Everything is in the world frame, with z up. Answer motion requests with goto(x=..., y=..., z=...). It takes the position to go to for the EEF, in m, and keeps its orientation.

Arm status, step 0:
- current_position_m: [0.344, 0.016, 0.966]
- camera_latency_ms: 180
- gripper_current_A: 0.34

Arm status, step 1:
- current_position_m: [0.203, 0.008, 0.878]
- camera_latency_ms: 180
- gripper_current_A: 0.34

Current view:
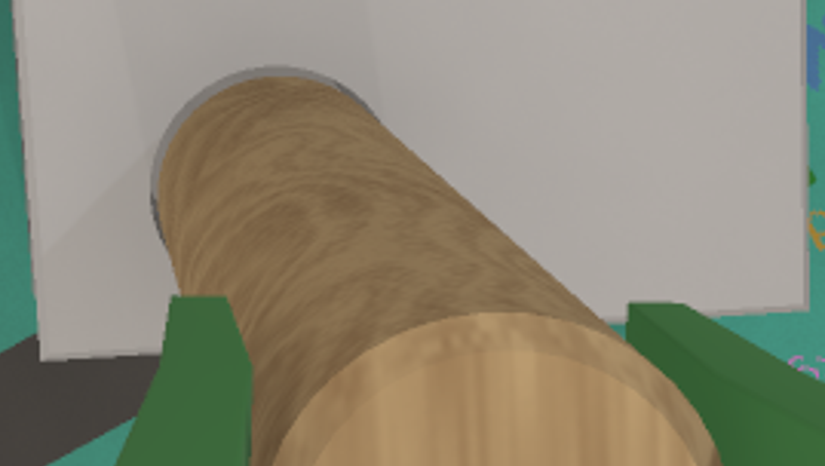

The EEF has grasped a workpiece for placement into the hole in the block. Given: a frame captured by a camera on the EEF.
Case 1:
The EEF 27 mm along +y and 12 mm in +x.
goto(x=0.215, y=0.035, z=0.878)
